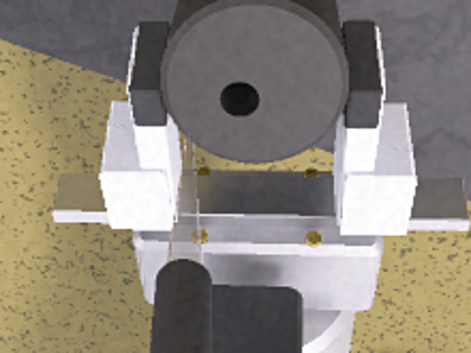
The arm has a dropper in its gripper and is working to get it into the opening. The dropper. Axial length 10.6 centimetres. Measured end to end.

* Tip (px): (189, 135)
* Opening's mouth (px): (239, 99)
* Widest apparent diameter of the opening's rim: 40 px
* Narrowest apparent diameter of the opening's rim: 35 px
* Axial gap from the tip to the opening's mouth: 28 mm
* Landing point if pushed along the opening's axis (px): (199, 77)
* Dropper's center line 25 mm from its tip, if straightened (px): (178, 202)

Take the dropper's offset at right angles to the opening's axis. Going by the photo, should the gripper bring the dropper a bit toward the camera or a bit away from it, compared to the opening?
A bit away from the camera, 5 mm.

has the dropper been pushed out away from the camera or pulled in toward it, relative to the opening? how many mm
pulled in toward the camera, 5 mm

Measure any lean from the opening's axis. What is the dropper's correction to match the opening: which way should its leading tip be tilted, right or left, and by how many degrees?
Right, 3 degrees

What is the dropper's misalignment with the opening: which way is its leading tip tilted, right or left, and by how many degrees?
Left, 3 degrees

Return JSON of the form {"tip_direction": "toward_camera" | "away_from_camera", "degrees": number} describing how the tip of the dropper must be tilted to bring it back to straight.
{"tip_direction": "toward_camera", "degrees": 2}

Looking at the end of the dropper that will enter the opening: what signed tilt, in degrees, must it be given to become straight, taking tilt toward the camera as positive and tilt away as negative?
2°
